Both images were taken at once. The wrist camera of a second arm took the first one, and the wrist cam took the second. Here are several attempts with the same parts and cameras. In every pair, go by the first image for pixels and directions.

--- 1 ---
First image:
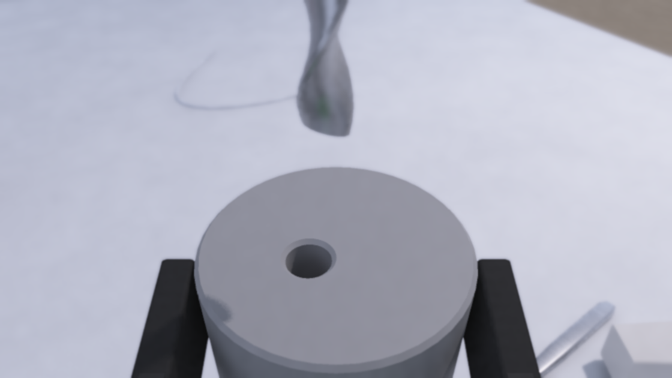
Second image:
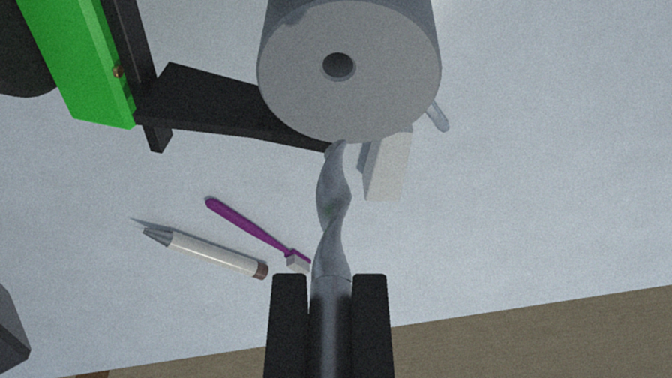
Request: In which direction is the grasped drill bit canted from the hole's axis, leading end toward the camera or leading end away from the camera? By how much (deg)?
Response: 0.0 degrees
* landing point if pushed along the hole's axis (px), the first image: [327, 257]

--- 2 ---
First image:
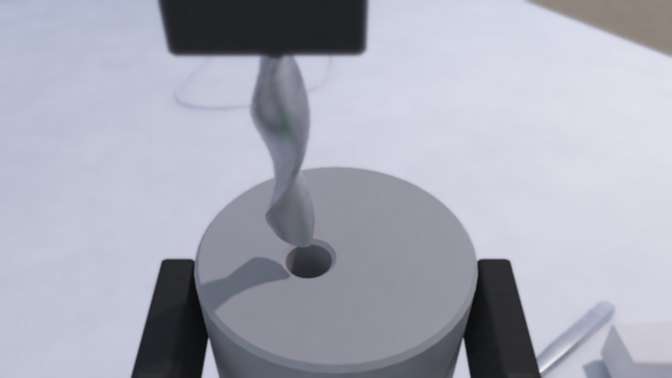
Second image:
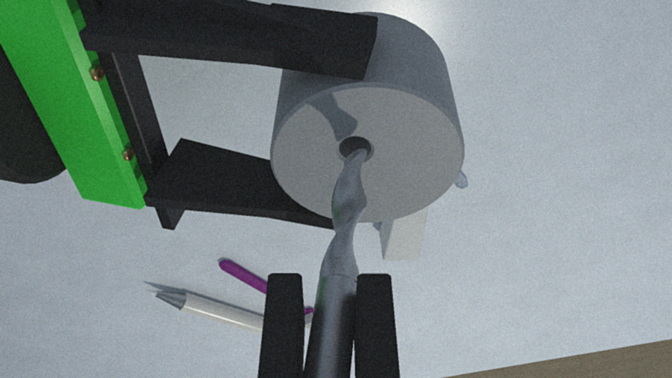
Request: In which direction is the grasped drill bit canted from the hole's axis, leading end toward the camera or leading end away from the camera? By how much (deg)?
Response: away, 5.7 degrees
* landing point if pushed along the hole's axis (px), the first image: [293, 258]

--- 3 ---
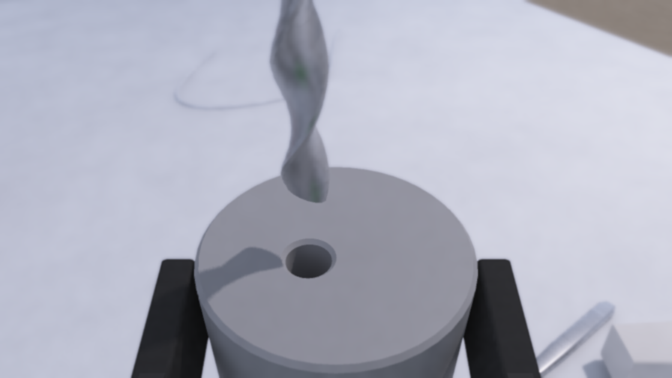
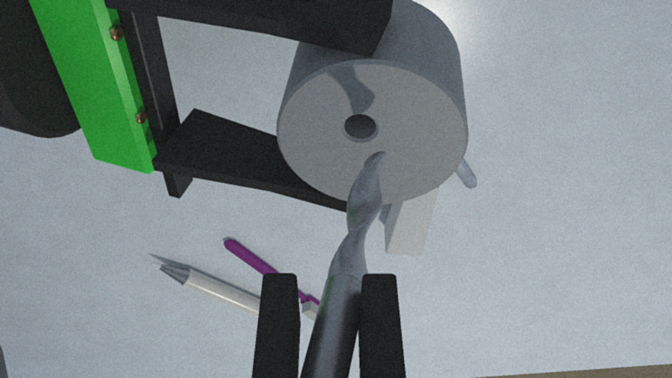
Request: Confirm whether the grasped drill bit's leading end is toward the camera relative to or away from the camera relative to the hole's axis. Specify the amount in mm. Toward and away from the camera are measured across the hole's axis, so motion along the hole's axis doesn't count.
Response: away, 5.3 mm
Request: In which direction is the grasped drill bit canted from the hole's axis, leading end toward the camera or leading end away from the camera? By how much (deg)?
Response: away, 6.4 degrees
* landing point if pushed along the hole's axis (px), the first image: [308, 239]
